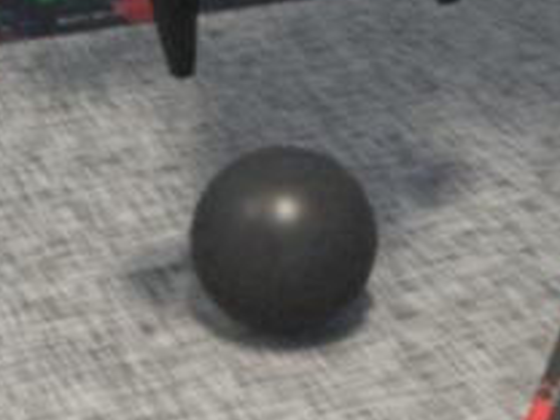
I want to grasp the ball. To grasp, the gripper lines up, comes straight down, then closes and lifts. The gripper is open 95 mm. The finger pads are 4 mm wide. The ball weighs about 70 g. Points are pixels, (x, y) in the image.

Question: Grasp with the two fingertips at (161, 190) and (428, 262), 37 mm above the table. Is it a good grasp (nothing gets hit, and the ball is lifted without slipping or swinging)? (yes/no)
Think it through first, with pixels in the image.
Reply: Way in: clear.
The fingers overlap it by 23 mm from their tips.
Width at the pads: 57 mm
Once gripped, the pads press on it about 10° from head-on.
Weight: about 70 g
Center of mass: (283, 240), 2 mm horizontally from the middle of where it's gripped
The pads can hold that.
Answer: yes
